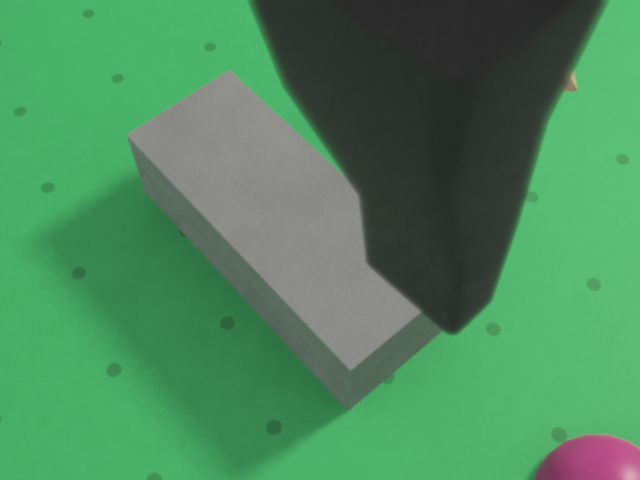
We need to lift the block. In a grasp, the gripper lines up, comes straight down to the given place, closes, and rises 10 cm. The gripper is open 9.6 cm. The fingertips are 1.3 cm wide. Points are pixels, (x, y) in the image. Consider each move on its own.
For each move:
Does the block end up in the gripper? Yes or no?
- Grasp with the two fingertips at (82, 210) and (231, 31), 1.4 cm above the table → No
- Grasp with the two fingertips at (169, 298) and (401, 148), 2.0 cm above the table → Yes
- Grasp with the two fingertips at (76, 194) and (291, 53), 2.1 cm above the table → Yes
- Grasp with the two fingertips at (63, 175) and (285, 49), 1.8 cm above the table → No
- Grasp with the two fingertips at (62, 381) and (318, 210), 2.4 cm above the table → No
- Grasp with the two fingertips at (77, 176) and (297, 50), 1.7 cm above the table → No
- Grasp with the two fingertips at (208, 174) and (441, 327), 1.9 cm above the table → No
